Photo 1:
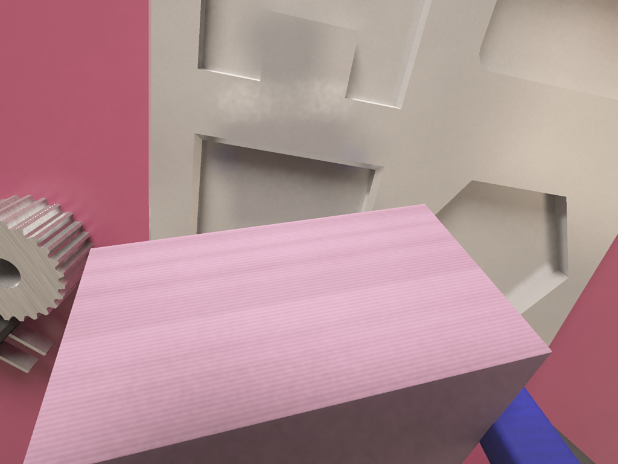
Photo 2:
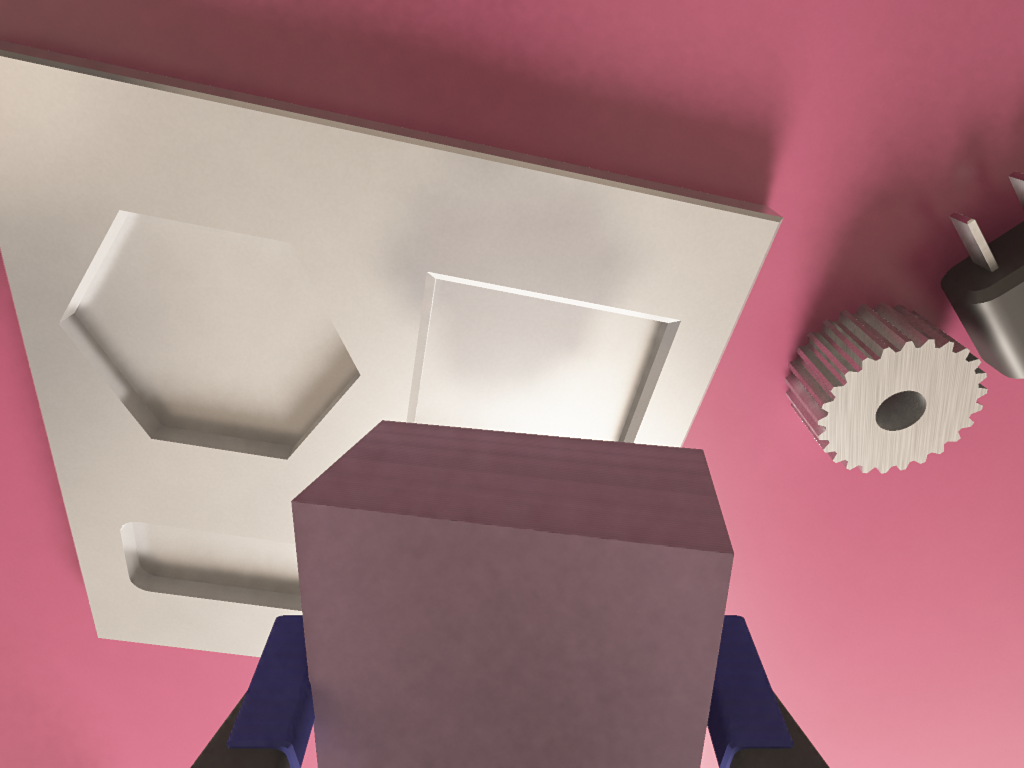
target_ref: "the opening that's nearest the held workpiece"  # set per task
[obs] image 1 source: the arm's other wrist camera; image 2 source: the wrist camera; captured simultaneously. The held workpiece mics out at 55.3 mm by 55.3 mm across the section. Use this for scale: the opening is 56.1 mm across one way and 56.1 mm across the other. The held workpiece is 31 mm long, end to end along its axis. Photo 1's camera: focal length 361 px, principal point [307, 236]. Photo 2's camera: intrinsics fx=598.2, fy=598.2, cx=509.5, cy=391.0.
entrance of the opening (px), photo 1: [278, 236]
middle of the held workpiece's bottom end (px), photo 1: [278, 325]
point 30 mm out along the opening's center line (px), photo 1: [276, 284]
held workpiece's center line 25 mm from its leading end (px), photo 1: [306, 450]
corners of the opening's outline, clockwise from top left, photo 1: [200, 141], [377, 171], [338, 310], [191, 292]
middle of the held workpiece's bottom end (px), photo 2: [530, 572]
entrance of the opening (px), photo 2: [528, 404]
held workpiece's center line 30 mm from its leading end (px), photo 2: [496, 698]
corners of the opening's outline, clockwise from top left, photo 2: [434, 281], [670, 326], [603, 501], [407, 471]
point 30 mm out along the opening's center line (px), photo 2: [532, 480]
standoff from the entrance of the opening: 51.7 mm
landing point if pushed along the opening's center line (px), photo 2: [524, 416]
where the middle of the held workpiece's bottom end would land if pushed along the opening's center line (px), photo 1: [281, 226]

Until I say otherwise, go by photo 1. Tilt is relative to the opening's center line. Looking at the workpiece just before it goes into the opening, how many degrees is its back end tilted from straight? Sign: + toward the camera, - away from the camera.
-13°

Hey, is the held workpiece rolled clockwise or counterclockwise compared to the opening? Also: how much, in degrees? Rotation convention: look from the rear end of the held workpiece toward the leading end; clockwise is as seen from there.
counterclockwise, 11°

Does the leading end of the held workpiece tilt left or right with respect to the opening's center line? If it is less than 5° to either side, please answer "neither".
left

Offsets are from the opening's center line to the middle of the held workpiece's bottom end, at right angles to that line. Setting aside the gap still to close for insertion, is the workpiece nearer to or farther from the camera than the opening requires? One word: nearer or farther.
nearer

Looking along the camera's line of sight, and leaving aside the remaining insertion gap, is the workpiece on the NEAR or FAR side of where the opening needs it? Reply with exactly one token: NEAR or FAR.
NEAR

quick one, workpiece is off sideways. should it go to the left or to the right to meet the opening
to the left

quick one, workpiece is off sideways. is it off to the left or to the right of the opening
to the right
